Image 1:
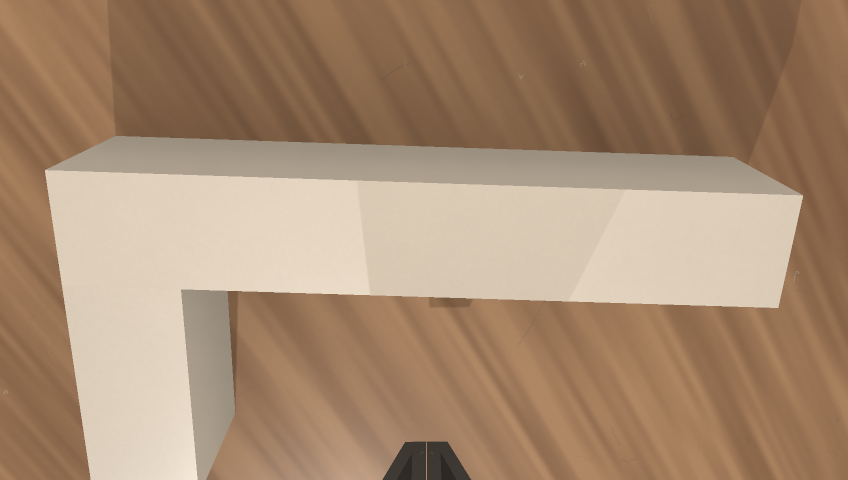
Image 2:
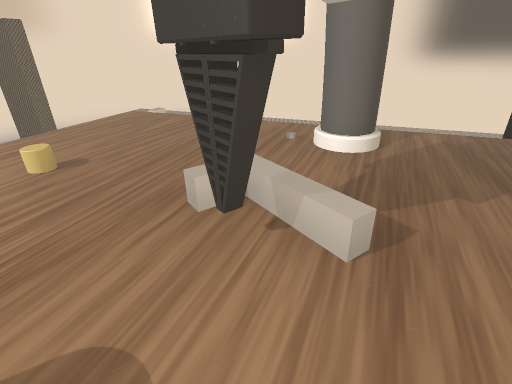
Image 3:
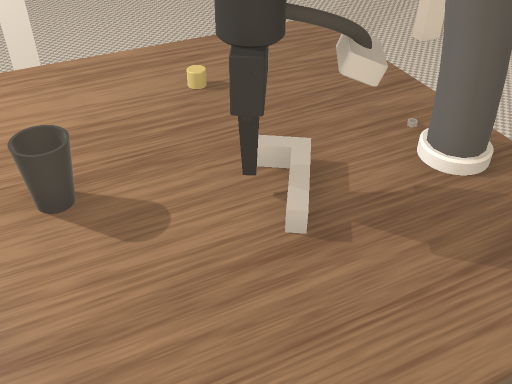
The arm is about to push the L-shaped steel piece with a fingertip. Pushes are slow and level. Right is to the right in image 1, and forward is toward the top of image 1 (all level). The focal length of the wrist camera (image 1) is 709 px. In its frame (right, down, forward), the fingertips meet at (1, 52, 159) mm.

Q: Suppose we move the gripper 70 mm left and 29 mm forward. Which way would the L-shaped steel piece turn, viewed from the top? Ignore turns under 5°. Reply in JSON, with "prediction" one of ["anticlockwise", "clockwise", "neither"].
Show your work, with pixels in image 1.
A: The push goes from (426, 470) to (94, 355).
In image 1, it goes mostly left.
The center of mass is at (352, 255). Projected to the push's height, it's at (348, 272).
The push's line passes below the center of mass.
Pushing left, below the center of mass, turns it clockwise.
Answer: {"prediction": "clockwise"}
